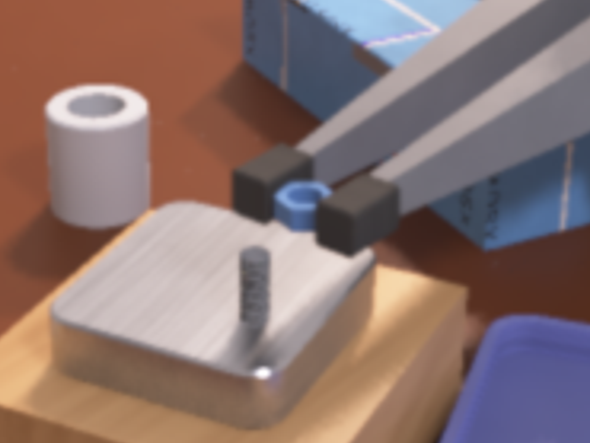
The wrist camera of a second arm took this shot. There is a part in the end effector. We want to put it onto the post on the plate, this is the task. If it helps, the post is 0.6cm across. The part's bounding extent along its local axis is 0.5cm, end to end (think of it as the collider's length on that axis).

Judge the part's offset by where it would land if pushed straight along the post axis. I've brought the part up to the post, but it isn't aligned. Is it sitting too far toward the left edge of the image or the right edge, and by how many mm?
The right edge, 9.1 mm
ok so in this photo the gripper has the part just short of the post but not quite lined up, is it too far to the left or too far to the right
too far to the right
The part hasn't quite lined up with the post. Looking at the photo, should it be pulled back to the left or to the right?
It should be pulled back to the left.
